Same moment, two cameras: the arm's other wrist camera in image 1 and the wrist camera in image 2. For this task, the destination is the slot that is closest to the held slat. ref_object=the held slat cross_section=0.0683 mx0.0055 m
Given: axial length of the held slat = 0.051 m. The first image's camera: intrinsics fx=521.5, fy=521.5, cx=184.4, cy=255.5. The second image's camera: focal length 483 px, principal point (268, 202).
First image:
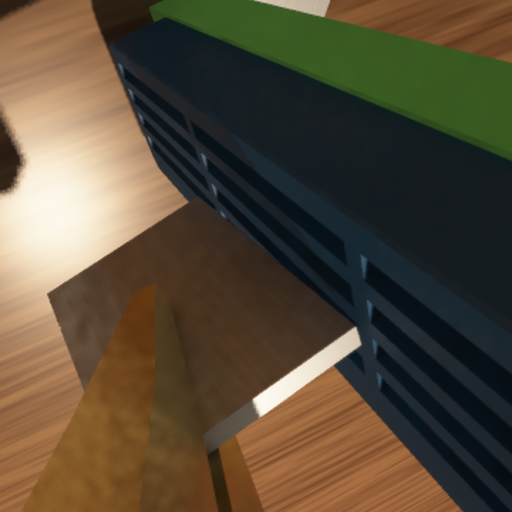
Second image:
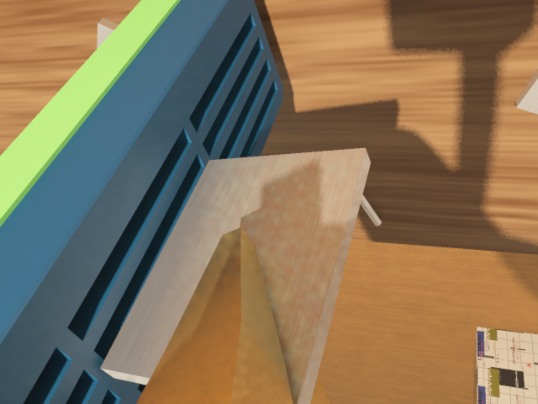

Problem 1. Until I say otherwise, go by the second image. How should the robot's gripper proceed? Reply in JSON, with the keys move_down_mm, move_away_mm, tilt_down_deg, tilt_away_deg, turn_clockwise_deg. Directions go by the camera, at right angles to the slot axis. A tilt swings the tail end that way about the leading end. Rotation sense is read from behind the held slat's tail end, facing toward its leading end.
{"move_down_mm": -3.2, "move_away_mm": 0.4, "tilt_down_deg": 0, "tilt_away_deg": 5, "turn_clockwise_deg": 2}
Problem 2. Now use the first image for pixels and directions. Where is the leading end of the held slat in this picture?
(263, 254)
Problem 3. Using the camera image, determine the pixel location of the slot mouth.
(271, 247)
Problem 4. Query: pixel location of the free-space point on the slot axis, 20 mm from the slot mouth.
(199, 285)
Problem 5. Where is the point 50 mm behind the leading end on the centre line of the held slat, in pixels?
(85, 374)
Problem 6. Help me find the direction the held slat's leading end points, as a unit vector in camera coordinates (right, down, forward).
[0.83, -0.55, 0.12]
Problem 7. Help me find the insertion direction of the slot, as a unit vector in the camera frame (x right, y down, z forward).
[0.88, -0.46, 0.11]
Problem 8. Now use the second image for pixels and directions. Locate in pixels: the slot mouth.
(158, 242)
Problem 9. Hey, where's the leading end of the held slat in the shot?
(167, 254)
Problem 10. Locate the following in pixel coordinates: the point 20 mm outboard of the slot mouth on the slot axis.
(221, 243)
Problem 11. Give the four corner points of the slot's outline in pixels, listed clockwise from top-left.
(197, 152), (204, 166), (107, 362), (93, 350)
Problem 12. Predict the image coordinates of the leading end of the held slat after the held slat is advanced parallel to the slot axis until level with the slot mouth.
(157, 254)
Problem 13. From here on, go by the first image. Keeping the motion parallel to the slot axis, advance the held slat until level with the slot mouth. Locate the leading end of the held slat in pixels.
(275, 248)
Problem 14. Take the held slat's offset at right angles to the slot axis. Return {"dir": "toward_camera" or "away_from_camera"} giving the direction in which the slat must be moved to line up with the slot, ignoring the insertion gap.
{"dir": "away_from_camera"}
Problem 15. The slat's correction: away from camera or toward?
Away from the camera.
